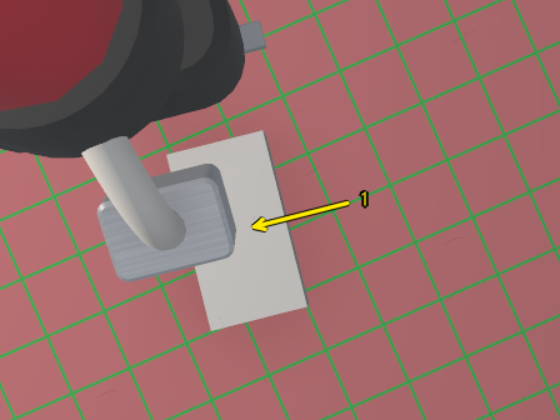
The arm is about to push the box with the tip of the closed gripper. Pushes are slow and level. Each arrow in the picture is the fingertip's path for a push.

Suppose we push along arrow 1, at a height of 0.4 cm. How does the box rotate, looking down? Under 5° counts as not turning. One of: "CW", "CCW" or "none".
none

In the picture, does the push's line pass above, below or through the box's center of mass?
Through it

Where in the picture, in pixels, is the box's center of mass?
(239, 231)

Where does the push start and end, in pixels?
From (347, 203) to (254, 226)
